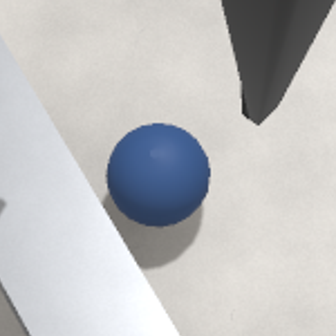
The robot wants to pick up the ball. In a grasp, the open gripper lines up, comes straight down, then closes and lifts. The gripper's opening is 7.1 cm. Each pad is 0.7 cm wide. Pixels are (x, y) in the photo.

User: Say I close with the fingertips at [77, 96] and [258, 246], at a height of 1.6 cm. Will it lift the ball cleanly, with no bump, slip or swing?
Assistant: Yes
